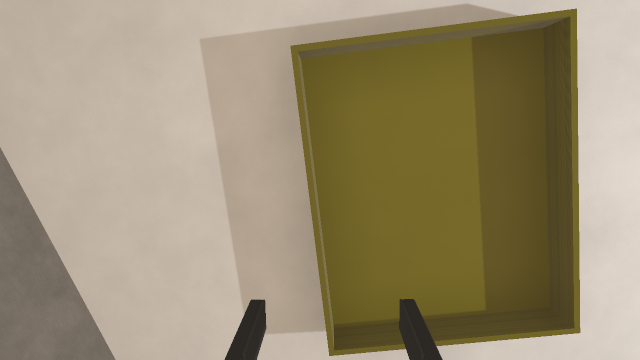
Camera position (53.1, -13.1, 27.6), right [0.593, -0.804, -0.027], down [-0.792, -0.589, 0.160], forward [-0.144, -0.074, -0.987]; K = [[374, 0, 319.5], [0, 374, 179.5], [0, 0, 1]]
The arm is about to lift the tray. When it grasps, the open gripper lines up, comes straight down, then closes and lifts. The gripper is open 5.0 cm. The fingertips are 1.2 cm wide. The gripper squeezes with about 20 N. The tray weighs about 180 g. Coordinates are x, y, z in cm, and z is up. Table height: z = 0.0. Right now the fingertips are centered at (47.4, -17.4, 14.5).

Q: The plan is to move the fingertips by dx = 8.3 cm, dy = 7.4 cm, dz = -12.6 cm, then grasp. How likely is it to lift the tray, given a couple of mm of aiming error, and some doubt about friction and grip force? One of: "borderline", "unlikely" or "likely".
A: borderline
